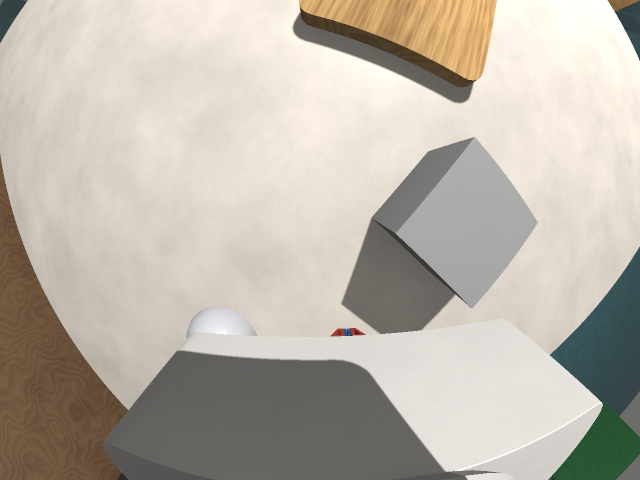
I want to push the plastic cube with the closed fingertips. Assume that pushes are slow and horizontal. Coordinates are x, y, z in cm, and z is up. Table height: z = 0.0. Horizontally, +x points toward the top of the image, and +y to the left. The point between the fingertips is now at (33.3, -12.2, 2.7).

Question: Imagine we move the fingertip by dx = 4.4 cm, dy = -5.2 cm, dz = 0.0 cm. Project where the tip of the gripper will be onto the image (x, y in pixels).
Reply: (450, 251)

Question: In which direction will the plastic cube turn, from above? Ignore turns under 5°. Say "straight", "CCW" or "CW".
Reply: CCW

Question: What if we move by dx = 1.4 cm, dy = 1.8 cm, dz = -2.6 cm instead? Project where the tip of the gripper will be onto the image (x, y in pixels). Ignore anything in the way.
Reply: (314, 291)

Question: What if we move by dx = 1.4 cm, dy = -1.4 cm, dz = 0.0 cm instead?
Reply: (375, 310)
